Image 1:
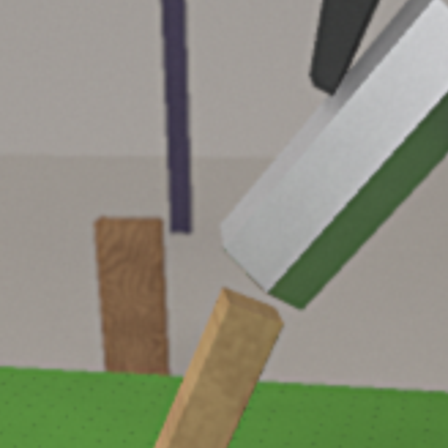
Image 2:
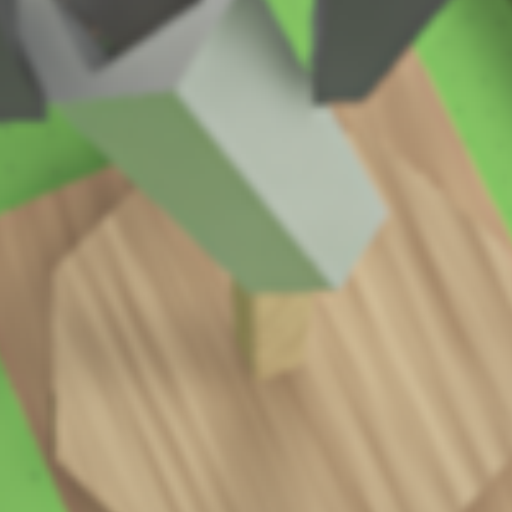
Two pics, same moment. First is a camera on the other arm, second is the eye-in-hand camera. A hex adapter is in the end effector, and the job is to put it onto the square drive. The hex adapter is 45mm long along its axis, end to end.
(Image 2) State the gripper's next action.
Tilt the hex adapter's rear end 18° right, pivoting on its leading end. Move the hex adapter 3 mm left and 7 mm to the far side. Then push it straight on.
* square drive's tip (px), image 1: [253, 305]
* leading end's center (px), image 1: [260, 269]
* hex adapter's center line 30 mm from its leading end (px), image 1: [394, 116]
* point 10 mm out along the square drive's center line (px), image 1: [279, 244]
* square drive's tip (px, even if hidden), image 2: [274, 173]
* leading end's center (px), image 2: [299, 219]
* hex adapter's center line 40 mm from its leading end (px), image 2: [147, 20]
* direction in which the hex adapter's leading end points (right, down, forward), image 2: [0.33, 0.16, 0.93]
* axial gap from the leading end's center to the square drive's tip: 4 mm
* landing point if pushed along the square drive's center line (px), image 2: [298, 233]
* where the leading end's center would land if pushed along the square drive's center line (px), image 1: [249, 293]
